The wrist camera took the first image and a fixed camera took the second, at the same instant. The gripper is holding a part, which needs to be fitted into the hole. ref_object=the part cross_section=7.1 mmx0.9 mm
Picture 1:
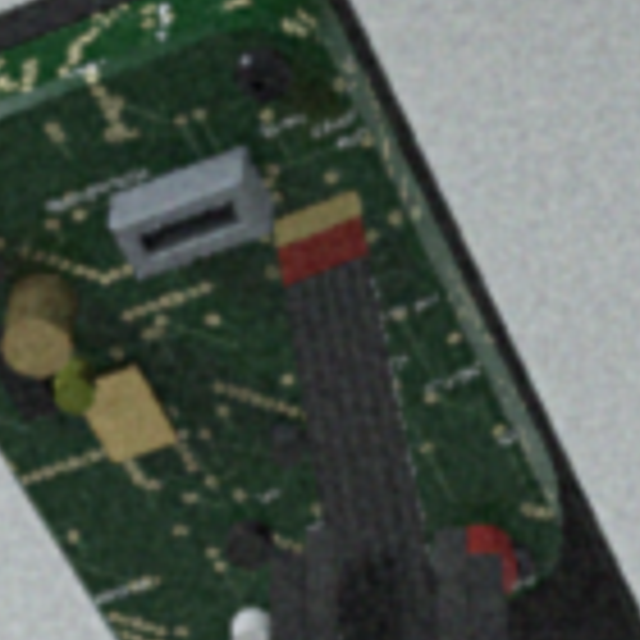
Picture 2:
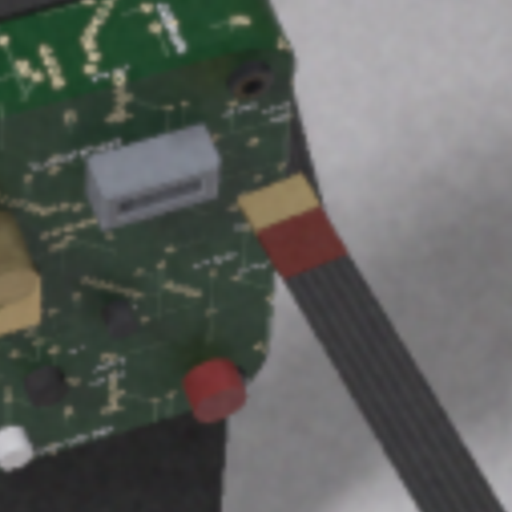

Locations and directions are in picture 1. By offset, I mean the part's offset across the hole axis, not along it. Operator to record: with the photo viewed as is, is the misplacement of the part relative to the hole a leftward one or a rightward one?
Rightward
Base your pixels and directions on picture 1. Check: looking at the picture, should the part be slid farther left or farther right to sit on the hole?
Farther left
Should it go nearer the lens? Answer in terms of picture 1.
No
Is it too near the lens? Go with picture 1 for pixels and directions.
Yes
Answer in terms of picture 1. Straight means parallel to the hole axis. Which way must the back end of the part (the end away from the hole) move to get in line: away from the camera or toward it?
Away from the camera
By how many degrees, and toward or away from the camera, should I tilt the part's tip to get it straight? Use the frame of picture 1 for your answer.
3 degrees, toward the camera.
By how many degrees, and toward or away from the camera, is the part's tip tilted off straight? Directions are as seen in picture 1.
3 degrees, away from the camera.
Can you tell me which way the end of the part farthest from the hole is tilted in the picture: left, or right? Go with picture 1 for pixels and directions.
Right
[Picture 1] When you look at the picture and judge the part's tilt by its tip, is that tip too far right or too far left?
The tip is too far left.
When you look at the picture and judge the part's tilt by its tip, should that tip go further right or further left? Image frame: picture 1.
The tip should go further right.
